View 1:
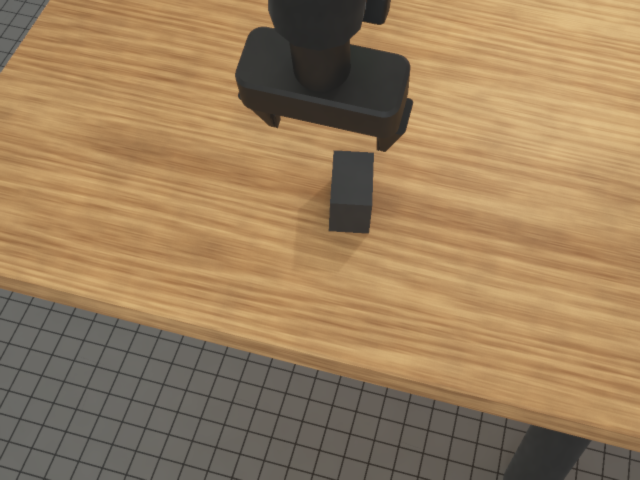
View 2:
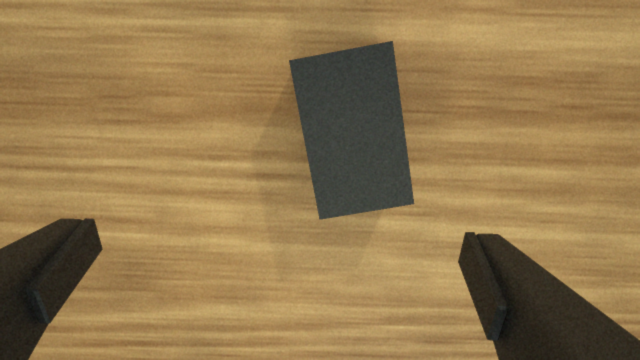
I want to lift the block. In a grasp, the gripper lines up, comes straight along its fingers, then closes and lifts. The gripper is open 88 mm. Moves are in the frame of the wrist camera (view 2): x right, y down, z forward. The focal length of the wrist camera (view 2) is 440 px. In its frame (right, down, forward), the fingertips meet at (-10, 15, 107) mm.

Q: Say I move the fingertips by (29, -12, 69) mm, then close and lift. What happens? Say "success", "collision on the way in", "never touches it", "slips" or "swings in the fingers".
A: slips
